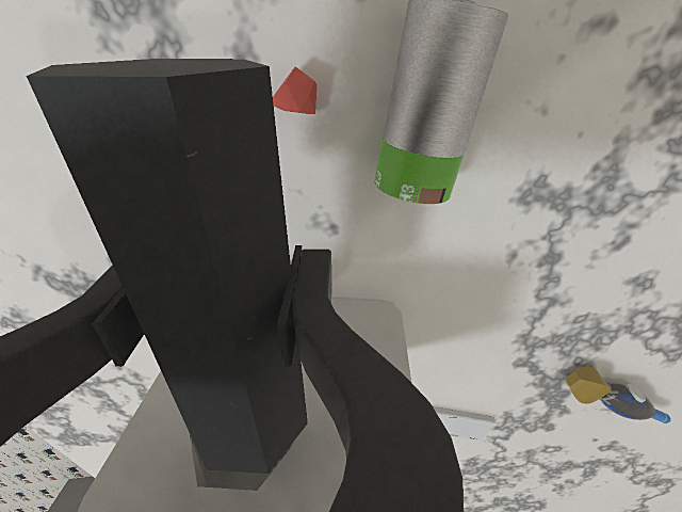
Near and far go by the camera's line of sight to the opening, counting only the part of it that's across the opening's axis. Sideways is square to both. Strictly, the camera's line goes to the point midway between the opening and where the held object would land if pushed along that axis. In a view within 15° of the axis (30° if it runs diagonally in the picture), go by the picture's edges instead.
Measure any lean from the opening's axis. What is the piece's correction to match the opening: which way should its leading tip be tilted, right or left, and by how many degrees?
Left, 2.7 degrees
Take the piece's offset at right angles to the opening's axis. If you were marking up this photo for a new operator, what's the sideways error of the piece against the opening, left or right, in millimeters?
Right, 3.5 mm
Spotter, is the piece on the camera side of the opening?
Yes
